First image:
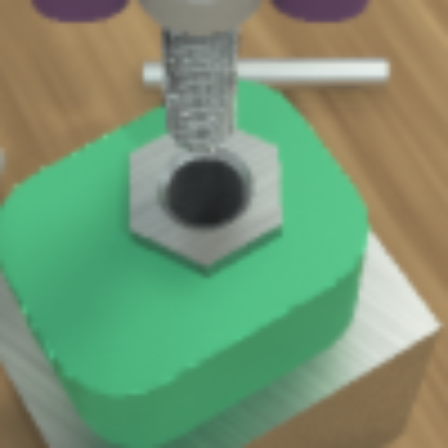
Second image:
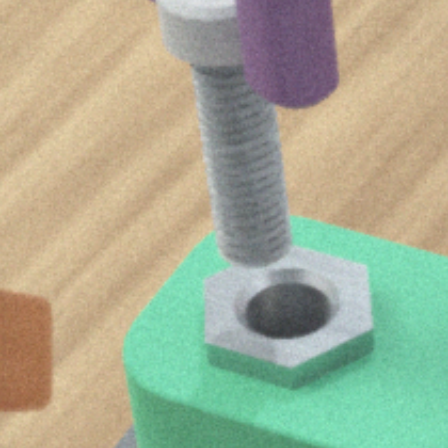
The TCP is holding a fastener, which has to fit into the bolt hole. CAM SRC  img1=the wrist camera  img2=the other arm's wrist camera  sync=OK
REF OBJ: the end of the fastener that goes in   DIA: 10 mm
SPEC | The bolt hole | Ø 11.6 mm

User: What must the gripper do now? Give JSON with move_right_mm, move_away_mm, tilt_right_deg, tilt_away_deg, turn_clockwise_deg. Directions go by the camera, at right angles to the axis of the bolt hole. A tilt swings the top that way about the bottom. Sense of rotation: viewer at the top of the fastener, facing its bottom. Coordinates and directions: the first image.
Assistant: {"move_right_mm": -0.3, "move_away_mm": -3.8, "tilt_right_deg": -3, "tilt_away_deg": 1, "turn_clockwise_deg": 0}
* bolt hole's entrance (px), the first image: x=204, y=187
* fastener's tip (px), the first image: x=200, y=123
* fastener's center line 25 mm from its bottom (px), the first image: x=200, y=19
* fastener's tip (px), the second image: x=255, y=246
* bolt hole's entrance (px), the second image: x=287, y=303
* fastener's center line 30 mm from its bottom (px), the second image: x=228, y=48
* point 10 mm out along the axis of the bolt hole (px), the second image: x=281, y=245
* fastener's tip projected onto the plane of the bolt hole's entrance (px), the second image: x=262, y=314
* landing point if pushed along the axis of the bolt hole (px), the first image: x=204, y=164
